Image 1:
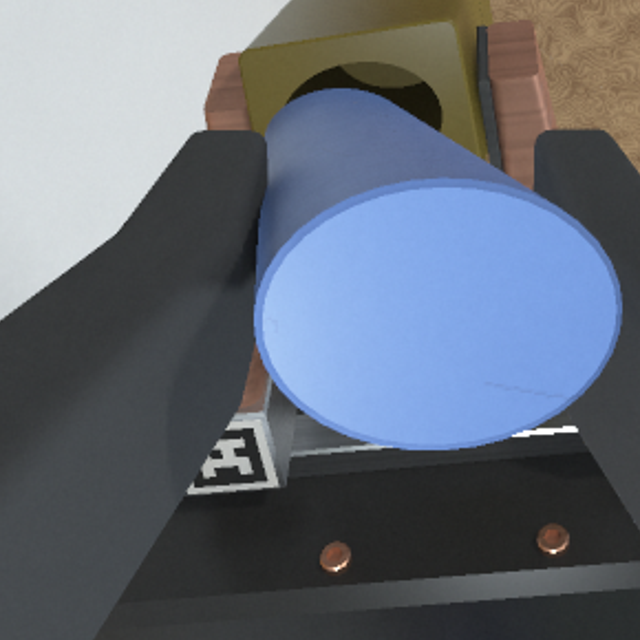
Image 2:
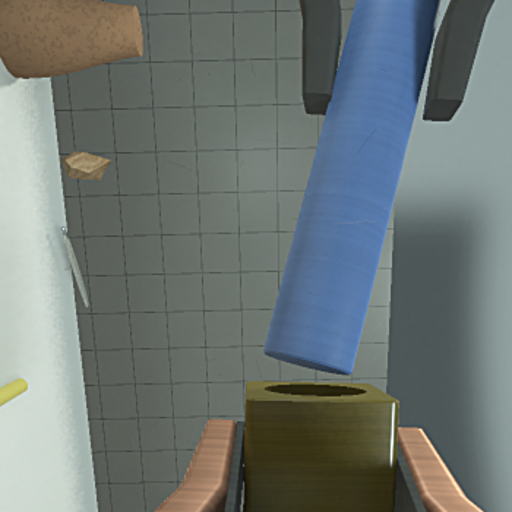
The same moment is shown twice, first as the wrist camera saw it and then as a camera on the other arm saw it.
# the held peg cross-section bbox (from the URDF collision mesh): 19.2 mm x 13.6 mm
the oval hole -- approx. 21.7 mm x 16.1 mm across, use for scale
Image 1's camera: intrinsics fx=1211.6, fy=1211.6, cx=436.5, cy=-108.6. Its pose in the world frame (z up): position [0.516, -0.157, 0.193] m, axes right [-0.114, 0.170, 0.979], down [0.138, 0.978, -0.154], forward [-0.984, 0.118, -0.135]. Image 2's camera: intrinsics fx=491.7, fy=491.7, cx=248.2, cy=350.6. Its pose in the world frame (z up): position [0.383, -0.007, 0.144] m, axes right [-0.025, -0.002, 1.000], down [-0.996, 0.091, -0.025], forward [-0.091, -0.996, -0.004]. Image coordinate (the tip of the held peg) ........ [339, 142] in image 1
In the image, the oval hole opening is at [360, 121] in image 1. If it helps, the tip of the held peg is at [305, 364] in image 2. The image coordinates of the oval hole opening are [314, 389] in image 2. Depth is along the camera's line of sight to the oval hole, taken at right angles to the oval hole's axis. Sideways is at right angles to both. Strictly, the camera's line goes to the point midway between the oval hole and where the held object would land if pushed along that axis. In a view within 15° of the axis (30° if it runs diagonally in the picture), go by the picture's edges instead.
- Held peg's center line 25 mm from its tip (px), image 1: [352, 164]
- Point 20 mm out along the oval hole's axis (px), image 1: [337, 175]
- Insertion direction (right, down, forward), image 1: [0.07, -0.12, 0.99]
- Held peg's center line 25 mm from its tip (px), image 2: [334, 252]
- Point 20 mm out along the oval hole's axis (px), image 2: [317, 295]
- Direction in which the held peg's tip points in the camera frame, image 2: [-0.26, 0.96, -0.11]
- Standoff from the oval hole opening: 5 mm
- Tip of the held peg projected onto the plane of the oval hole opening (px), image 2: [305, 390]
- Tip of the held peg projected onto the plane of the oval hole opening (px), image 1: [345, 128]
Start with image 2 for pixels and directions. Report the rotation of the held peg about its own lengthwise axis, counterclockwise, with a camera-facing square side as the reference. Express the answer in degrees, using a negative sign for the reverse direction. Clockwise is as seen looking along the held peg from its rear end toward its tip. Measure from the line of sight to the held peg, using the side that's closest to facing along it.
-4
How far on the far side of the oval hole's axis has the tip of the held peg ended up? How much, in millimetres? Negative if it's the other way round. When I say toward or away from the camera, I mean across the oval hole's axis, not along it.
-1
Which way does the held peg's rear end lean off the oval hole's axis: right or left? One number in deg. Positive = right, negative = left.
+12
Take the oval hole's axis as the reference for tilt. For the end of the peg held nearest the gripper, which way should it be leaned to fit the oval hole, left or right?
left
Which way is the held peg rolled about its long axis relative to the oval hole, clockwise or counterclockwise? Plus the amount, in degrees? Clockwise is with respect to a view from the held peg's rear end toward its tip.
10 degrees clockwise
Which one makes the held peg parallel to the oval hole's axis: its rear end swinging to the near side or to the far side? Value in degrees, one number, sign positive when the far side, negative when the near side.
-13
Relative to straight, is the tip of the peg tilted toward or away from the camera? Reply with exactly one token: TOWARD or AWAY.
TOWARD
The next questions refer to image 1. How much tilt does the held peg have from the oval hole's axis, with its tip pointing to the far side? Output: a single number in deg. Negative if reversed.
+17
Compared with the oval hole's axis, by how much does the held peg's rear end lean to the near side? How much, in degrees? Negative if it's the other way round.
+17
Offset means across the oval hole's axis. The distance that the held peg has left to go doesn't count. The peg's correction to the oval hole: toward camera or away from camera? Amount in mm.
Toward camera, 2 mm.
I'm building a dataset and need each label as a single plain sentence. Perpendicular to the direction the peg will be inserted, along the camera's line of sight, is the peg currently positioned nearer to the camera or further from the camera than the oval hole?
It is positioned further from the camera.
